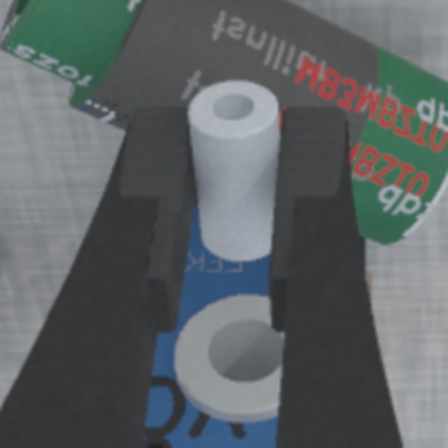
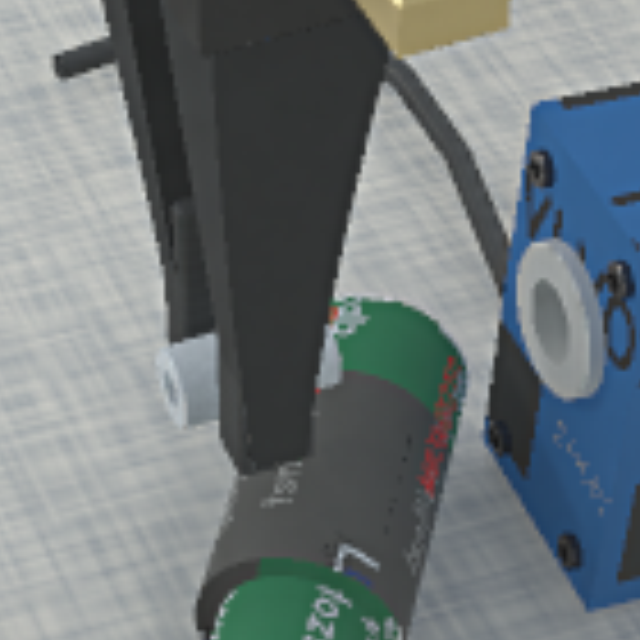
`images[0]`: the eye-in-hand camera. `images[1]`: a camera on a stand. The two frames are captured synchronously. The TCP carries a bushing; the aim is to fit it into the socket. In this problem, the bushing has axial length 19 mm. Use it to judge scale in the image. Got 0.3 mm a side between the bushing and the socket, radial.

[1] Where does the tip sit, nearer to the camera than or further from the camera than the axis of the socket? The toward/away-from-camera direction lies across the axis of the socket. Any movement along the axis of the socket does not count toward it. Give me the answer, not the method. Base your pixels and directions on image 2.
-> nearer

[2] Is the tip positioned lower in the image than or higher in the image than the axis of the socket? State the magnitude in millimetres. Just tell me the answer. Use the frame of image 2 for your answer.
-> higher, 3.1 mm
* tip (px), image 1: x=243, y=230
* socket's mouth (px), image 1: x=246, y=350
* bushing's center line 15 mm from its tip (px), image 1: x=235, y=134
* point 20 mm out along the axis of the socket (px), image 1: x=240, y=253
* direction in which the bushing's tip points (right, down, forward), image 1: [0.00, 0.79, 0.61]
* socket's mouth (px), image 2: x=550, y=321
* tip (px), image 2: x=324, y=343
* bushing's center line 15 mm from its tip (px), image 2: x=202, y=379
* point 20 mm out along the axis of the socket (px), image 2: x=393, y=356
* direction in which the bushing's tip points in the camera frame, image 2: [0.94, -0.28, 0.19]
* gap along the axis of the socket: 28.4 mm
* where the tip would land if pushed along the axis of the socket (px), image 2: x=550, y=294
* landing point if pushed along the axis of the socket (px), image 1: x=251, y=372
